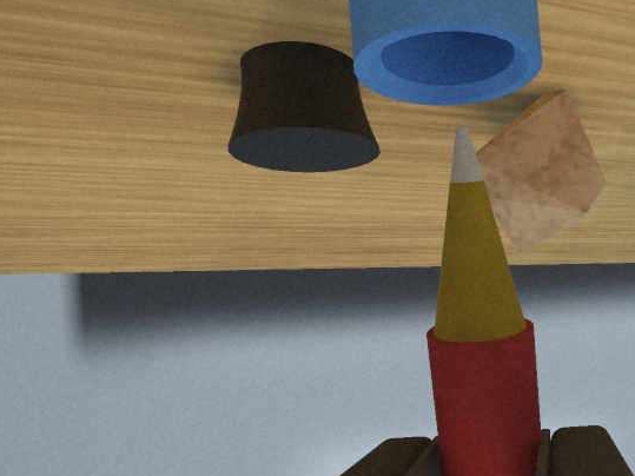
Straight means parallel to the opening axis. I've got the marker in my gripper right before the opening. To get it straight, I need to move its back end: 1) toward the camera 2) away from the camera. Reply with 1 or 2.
1

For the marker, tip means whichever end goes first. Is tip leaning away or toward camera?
toward

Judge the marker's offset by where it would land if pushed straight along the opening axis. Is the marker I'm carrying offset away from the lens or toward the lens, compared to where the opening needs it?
It's offset toward the lens.

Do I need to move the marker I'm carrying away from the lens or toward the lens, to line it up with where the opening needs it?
I need to move it away from the lens.

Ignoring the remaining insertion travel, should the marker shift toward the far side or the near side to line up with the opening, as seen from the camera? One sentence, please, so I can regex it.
It should shift toward the far side.

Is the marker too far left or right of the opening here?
right

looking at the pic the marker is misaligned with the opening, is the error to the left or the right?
to the right
